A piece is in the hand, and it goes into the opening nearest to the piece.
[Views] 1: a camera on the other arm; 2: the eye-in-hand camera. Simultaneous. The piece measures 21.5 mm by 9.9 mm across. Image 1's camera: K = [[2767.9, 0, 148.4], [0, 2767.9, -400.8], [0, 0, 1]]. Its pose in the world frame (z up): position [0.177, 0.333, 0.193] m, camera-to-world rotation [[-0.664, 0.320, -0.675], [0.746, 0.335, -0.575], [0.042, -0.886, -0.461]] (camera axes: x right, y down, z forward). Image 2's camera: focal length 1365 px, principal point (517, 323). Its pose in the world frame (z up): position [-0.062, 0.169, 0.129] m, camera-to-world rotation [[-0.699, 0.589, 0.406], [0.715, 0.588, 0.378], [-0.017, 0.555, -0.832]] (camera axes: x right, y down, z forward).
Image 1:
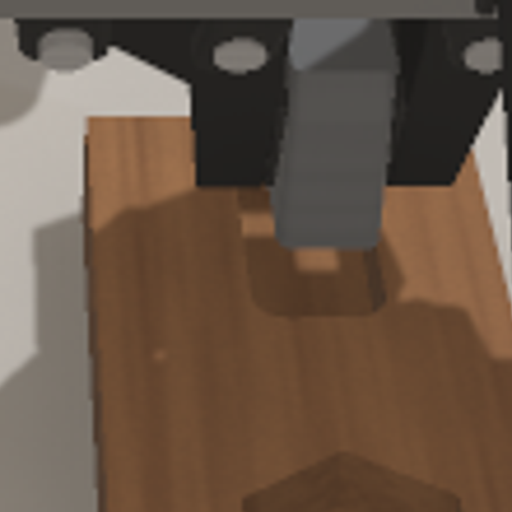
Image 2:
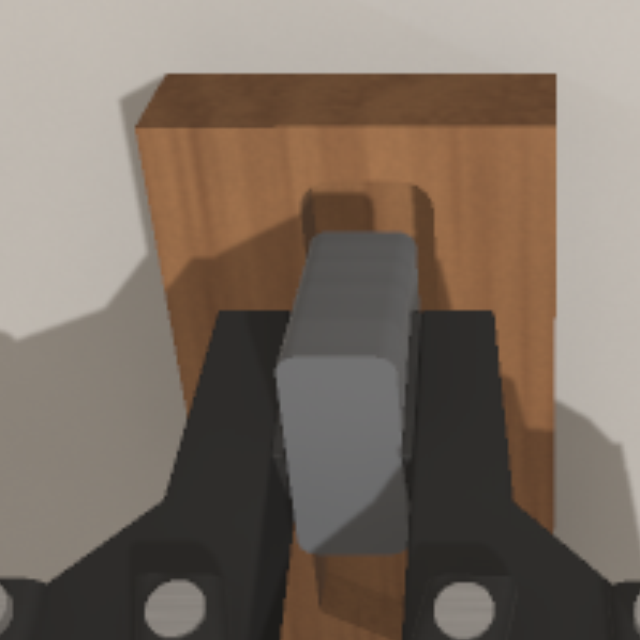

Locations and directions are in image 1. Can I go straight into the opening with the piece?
Yes. It's lined up and straight, so guide it straight in.

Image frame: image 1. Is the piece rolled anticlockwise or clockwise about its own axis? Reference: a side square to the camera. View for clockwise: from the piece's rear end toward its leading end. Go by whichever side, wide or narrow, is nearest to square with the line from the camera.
Anticlockwise

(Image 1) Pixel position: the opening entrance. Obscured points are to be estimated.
(308, 231)

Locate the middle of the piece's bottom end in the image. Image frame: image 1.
(317, 176)

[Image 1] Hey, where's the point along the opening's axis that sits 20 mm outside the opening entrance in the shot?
(322, 67)

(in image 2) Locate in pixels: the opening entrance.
(373, 289)

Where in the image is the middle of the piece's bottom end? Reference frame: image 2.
(370, 327)

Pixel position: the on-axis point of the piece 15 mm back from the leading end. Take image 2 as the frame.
(352, 421)

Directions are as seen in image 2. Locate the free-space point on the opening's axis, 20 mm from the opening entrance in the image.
(349, 408)

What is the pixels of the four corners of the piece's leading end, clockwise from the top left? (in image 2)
(309, 231), (415, 231), (425, 415), (328, 415)

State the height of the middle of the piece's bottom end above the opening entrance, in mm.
6.9

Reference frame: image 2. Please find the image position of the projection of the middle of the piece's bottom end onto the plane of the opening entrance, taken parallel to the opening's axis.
(377, 289)

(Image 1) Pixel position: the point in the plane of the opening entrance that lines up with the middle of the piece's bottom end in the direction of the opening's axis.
(312, 231)
